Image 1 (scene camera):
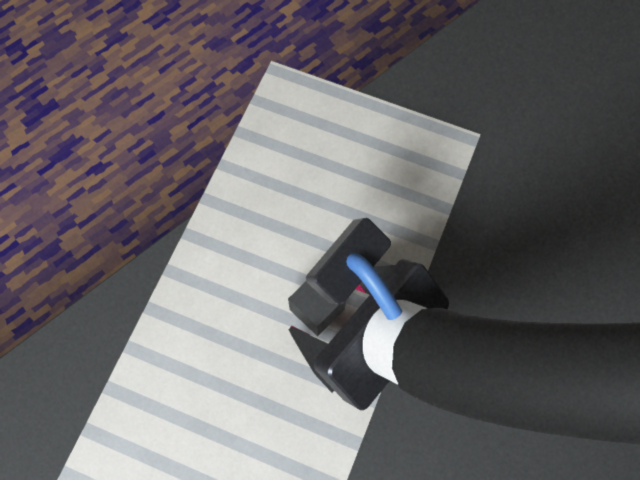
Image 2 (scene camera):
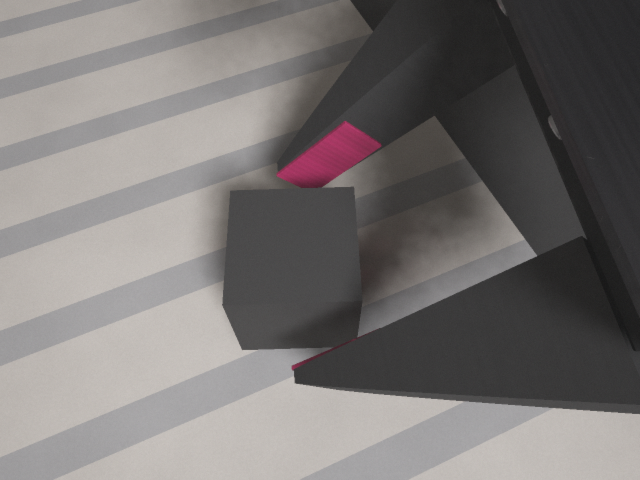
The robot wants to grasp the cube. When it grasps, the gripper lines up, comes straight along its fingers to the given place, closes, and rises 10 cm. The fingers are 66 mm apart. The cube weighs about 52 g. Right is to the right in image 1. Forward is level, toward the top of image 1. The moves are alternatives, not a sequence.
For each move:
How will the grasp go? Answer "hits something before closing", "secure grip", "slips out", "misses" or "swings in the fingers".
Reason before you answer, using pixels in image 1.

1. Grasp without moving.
Open fingertips: (296, 330) and (340, 280)
Their height above the table: 21 mm
Way in: clear.
The fingers overlap it by 25 mm from their tips.
Width at the pads: 39 mm
Once gripped, the pads press on it head-on.
Weight: about 52 g
Center of mass: (317, 304)
The pads can hold that.
Answer: secure grip

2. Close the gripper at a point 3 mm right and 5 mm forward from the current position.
Open fingertips: (299, 326) and (344, 275)
Their height above the table: 22 mm
Way in: clear.
The fingers overlap it by 25 mm from their tips.
Width at the pads: 38 mm
Once gripped, the pads press on it head-on.
Weight: about 52 g
Center of mass: (317, 304)
The pads can hold that.
Answer: secure grip
